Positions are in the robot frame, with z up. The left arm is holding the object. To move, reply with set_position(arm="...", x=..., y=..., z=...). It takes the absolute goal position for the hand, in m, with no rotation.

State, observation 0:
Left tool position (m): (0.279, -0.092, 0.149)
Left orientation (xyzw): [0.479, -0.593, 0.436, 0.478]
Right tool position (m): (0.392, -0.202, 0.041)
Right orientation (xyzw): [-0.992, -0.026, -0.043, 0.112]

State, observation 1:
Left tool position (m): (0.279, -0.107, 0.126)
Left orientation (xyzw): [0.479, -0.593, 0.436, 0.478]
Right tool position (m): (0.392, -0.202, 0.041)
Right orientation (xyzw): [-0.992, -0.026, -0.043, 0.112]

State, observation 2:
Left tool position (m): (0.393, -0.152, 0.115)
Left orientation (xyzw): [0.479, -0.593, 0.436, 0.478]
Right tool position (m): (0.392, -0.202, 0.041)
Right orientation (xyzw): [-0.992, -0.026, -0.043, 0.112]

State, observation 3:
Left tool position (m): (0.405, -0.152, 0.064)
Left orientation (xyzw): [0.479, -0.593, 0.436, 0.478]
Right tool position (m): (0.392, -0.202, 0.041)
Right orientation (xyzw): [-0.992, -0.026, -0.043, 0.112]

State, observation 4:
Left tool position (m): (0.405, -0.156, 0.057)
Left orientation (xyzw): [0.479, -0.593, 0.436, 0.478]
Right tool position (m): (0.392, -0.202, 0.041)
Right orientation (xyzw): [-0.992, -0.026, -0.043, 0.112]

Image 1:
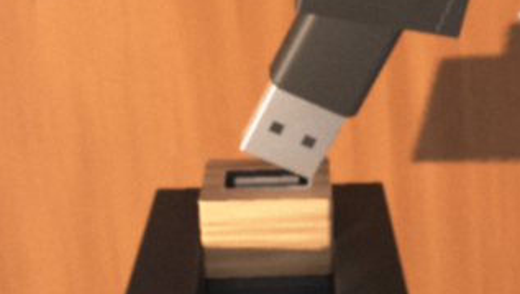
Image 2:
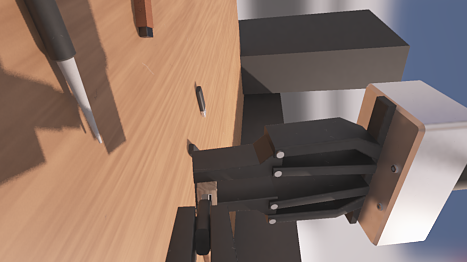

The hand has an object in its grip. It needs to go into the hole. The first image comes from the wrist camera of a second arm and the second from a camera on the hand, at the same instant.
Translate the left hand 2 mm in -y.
set_position(arm="left", x=0.405, y=-0.158, z=0.057)
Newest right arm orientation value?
[-0.992, -0.026, -0.043, 0.112]
